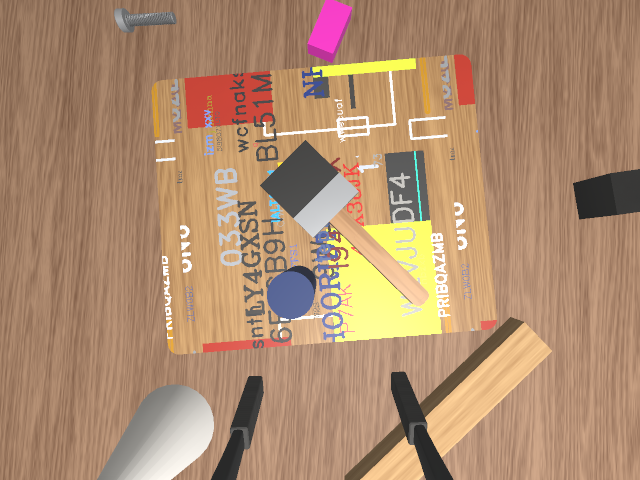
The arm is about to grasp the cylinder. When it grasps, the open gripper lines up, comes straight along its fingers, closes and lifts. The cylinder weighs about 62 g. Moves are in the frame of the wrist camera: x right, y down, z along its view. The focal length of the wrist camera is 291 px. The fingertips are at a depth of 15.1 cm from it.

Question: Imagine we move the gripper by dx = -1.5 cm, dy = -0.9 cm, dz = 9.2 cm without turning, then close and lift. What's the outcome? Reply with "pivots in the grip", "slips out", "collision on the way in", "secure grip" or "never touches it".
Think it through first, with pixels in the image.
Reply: Open fingertips: (266, 319) and (345, 316)
Their height above the table: 4.2 cm
Way in: clear.
Between the pads: nothing. They close 0.3 cm to the side of it.
Answer: never touches it

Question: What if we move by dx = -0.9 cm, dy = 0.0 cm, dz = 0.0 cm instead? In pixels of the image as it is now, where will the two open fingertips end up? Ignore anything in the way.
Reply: (245, 384) and (372, 380)

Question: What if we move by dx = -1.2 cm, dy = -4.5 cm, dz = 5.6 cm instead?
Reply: (262, 281) and (354, 278)
